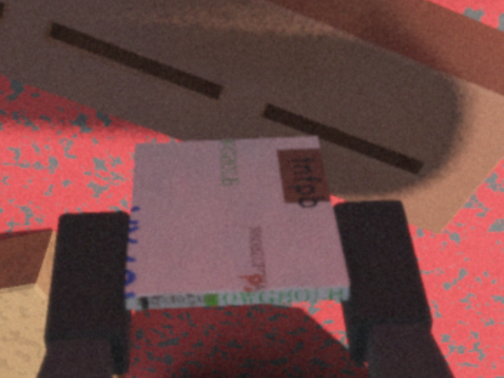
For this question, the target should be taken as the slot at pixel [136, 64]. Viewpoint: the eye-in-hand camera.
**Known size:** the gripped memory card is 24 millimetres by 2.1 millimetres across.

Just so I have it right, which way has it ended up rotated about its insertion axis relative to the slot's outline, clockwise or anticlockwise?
Anticlockwise

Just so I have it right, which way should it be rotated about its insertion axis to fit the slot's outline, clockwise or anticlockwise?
Clockwise

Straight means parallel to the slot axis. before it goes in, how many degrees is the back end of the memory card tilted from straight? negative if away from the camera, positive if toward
+13°

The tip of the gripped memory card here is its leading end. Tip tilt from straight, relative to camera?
13° away from the camera.

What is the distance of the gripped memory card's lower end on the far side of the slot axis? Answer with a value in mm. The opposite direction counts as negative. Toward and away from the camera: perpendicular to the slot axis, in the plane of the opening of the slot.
+2

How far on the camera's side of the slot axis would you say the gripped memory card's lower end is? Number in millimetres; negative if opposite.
-2

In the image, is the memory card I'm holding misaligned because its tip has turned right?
No

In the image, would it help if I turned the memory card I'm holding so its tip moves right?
Yes
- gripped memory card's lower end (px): [226, 145]
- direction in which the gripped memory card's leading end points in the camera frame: [-0.05, -0.59, 0.81]
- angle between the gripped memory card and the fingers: 7°
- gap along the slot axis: 10 mm
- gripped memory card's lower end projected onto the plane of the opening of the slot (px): [234, 99]
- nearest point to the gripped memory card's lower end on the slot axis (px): [123, 110]
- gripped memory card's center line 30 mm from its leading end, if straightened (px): [194, 324]
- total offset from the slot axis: 14 mm
